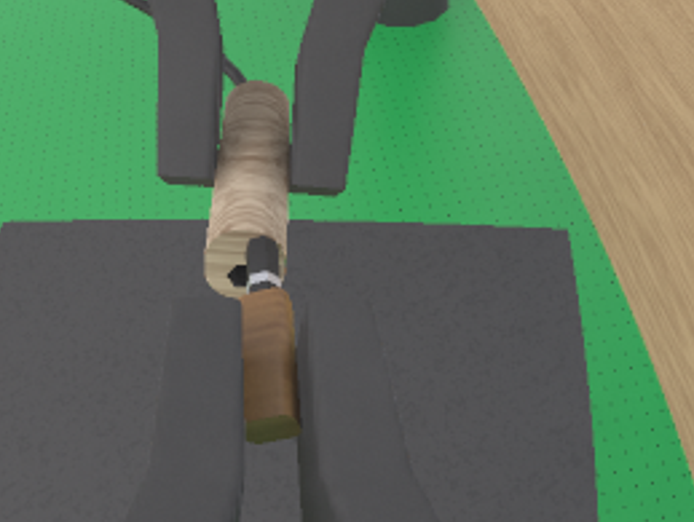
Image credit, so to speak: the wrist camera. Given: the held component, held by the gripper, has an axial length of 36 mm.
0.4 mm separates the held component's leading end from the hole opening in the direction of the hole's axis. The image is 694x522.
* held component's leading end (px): [261, 246]
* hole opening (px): [244, 276]
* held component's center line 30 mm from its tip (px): [268, 394]
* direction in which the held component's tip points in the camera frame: [0.01, -0.79, 0.61]
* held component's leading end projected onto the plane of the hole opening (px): [261, 244]

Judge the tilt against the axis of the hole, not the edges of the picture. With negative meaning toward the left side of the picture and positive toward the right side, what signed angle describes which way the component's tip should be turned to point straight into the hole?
+4.8°

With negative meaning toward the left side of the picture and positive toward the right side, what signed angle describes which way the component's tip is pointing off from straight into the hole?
-4.8°

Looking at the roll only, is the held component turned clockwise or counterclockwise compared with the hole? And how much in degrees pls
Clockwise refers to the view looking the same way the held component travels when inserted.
Can't tell exactly from this view: probably between 18.0° counterclockwise and 47.0° counterclockwise. A closer look or another angle would help.

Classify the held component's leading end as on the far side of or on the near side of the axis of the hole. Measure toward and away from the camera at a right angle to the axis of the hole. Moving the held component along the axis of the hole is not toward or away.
near side

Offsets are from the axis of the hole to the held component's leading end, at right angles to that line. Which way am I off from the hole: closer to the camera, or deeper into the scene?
Closer to the camera.

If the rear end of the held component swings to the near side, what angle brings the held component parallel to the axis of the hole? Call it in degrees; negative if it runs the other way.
1.2
